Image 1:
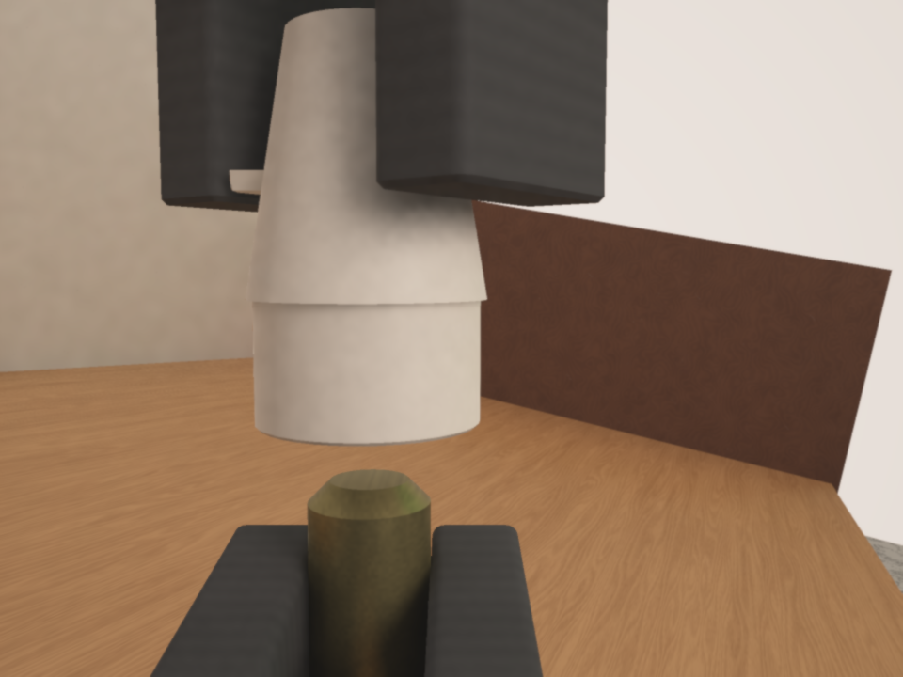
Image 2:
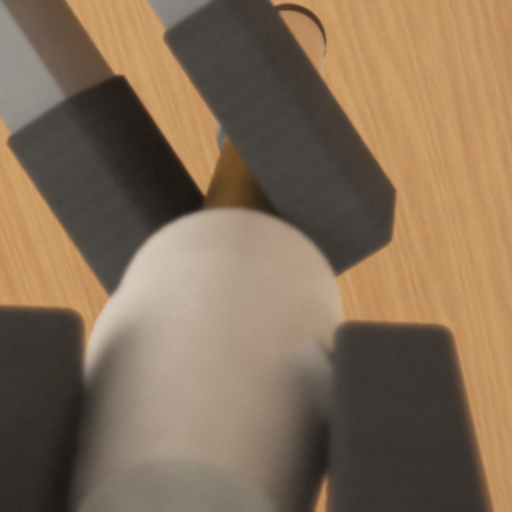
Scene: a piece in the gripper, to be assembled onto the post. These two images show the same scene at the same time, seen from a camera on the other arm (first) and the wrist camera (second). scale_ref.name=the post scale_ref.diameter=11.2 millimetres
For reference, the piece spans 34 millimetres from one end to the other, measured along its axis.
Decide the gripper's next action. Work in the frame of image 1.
It's lined up and straight, so slide it straight on.
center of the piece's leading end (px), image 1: (368, 422)
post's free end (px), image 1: (369, 479)
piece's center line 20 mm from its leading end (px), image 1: (367, 199)
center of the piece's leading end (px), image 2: (231, 314)
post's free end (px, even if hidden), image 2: (236, 290)
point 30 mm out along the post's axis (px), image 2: (197, 473)
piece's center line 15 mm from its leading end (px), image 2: (213, 399)
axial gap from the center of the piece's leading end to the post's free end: 0.0052 m
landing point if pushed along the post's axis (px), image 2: (236, 290)
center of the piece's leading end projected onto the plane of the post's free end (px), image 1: (369, 479)
